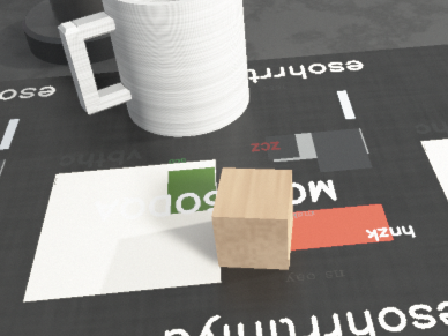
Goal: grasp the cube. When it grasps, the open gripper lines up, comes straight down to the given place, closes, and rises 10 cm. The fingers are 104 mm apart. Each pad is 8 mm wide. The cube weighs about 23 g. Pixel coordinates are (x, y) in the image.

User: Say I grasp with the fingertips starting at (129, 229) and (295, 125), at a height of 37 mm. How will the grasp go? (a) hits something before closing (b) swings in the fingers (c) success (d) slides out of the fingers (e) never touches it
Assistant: e
